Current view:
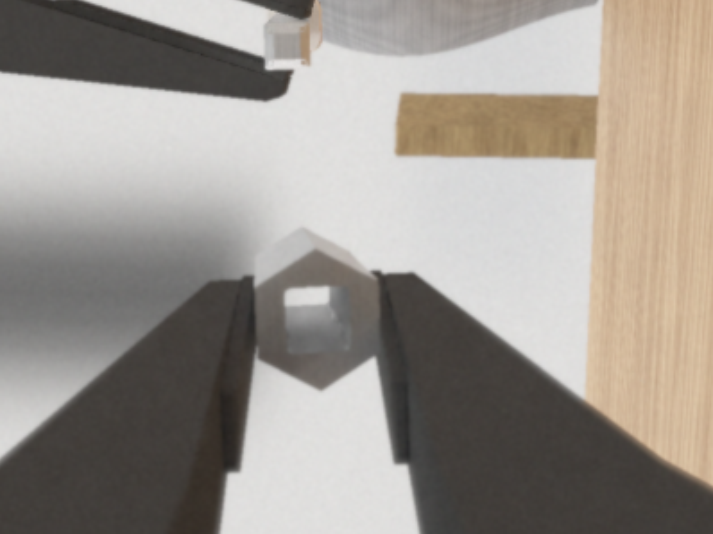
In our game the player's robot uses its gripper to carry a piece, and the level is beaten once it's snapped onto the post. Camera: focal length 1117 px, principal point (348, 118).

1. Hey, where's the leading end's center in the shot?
(303, 280)
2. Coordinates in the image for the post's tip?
(286, 46)
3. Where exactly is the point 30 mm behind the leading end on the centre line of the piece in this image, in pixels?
(314, 310)
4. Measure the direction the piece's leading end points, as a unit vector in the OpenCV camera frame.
[-0.08, 0.03, 1.00]
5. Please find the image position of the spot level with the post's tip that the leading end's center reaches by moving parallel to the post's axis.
(303, 274)
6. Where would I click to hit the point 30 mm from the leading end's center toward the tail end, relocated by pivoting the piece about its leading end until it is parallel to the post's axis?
(302, 351)
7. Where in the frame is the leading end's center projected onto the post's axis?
(286, 47)
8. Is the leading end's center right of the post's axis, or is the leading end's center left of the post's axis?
right
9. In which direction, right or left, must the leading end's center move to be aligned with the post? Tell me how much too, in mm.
left, 2.1 mm
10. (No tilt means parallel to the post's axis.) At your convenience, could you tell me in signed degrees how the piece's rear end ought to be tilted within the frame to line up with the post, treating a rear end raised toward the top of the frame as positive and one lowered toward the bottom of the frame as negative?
-9°
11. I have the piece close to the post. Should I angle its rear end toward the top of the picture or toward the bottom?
Bottom
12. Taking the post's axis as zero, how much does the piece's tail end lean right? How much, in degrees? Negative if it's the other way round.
3
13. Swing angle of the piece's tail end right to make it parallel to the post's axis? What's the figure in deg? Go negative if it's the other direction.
-3
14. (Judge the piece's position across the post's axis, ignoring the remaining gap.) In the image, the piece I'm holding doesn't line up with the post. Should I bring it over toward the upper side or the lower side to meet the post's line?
upper
